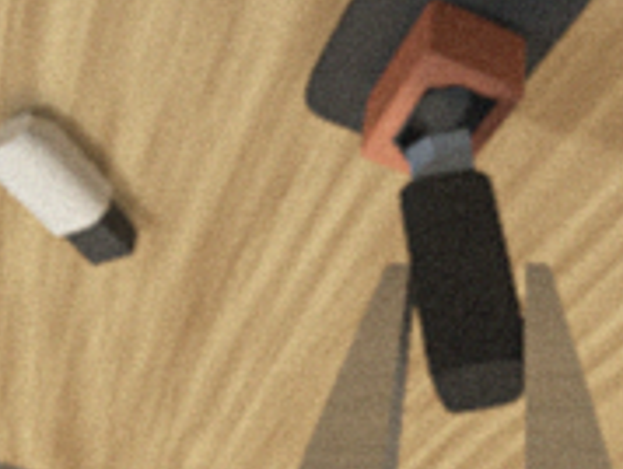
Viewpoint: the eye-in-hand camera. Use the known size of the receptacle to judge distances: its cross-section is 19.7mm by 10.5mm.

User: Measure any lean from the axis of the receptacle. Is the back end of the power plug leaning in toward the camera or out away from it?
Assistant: away

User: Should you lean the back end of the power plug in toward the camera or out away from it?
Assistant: toward

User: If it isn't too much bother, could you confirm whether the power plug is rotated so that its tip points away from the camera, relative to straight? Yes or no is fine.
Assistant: No

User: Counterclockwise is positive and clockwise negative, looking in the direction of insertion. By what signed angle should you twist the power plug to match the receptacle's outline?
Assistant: -31.1°

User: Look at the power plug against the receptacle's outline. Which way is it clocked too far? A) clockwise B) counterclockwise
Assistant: B

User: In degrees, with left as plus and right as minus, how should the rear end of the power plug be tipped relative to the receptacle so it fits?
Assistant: +12.5°

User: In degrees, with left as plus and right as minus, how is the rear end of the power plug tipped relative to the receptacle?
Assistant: -12.5°

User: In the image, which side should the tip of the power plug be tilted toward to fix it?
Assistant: Right
